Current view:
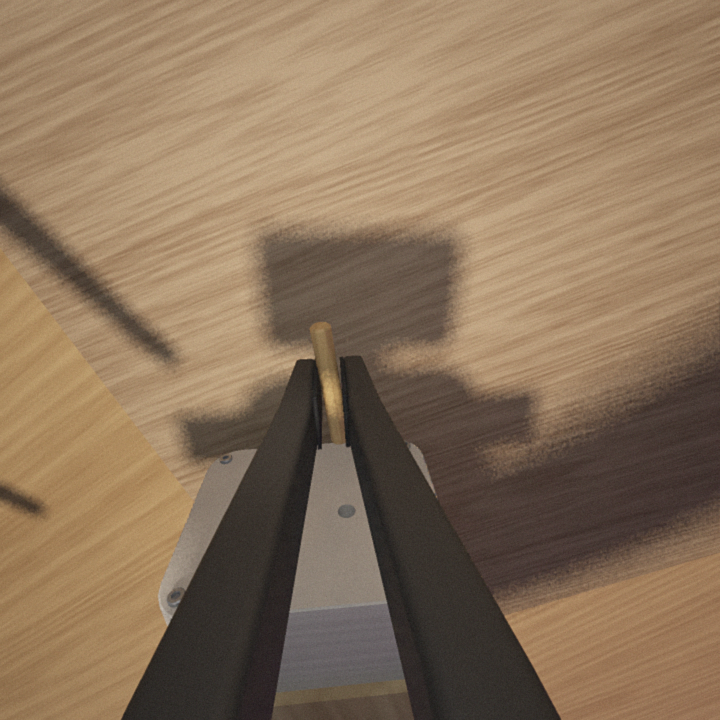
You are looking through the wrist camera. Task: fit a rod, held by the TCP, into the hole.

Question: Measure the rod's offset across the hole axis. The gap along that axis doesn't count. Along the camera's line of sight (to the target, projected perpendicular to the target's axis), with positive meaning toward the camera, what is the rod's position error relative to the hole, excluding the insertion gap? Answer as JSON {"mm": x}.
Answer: {"mm": 1}

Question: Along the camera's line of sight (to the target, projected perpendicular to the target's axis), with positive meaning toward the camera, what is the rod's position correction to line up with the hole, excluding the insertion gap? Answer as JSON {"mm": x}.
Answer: {"mm": -1}

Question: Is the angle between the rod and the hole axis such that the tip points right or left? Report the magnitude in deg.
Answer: 4° right

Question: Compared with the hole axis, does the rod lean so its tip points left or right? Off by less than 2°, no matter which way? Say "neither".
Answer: right

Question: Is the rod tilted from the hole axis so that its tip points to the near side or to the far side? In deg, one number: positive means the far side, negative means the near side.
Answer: 6

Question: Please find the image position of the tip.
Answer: (340, 439)

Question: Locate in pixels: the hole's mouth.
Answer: (346, 511)

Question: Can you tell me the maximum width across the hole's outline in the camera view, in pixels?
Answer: 18

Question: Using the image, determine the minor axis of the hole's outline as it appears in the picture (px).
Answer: 14

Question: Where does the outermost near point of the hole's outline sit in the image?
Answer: (347, 518)

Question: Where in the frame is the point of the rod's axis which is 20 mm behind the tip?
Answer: (328, 374)

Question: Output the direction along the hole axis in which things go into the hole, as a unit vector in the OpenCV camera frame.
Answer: [0.04, 0.90, 0.43]

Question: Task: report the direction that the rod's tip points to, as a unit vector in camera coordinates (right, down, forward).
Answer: [0.11, 0.84, 0.53]

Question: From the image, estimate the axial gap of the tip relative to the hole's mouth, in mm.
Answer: 26

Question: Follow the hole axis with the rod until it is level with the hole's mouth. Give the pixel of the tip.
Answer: (345, 515)

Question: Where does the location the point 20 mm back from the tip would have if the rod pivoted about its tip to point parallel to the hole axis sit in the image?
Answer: (335, 369)
